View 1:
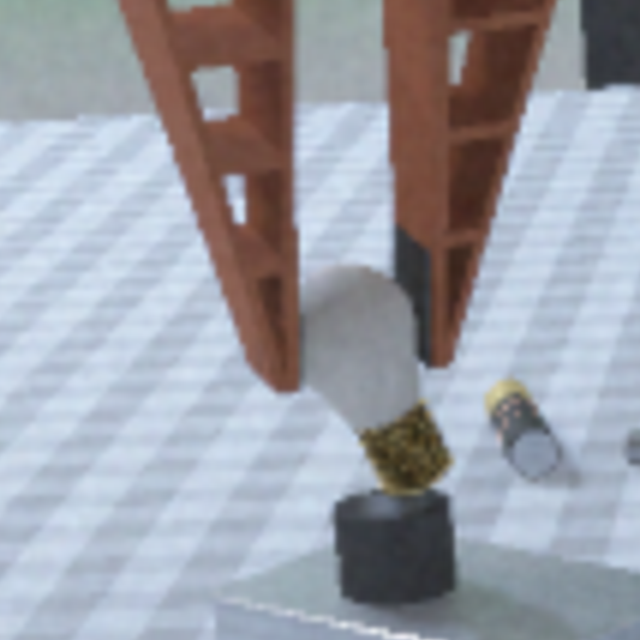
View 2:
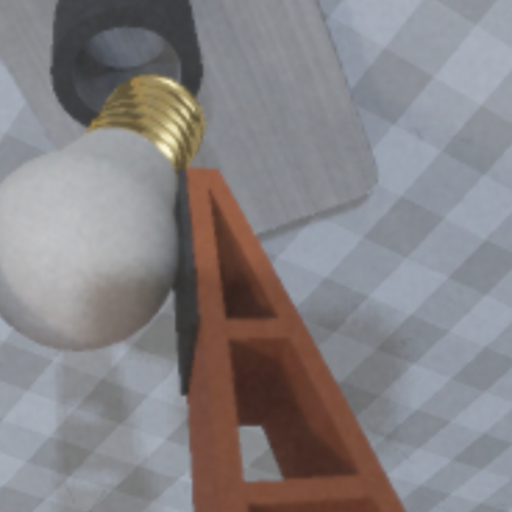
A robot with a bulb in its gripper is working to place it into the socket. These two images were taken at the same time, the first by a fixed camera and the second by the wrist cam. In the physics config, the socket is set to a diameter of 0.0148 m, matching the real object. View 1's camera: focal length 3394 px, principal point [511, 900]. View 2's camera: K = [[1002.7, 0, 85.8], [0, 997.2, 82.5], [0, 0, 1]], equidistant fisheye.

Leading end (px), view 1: [419, 477]
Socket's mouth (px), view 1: [391, 503]
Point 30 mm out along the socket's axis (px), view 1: [376, 331]
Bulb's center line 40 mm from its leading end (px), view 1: [319, 273]
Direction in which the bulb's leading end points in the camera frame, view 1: [0.40, 0.78, 0.48]
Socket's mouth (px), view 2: [126, 74]
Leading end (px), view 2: [158, 117]
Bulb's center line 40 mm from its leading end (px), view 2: [37, 315]
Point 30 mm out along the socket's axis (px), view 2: [135, 214]
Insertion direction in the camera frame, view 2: [0.00, -0.53, 0.85]
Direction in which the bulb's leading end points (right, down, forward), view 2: [0.37, -0.49, 0.79]
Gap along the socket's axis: 5 mm
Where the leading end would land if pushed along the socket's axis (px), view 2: [155, 97]
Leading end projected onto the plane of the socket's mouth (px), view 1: [421, 504]
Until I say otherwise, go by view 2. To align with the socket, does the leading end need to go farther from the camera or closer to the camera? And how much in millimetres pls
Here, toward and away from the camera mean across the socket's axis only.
Closer, 4 mm
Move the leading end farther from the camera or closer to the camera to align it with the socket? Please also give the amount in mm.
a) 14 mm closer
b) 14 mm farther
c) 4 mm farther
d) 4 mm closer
d
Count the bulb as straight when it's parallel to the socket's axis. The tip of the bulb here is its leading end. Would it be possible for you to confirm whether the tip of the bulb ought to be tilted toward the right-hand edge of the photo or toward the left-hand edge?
It ought to be tilted toward the left-hand edge.
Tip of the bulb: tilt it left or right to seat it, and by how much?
Left by 21°
